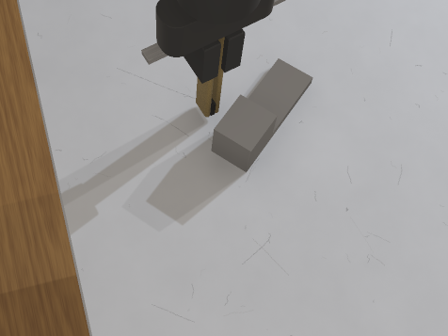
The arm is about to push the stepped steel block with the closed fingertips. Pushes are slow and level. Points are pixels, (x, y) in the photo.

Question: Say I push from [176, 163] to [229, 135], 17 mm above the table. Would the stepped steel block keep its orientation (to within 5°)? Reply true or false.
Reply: true
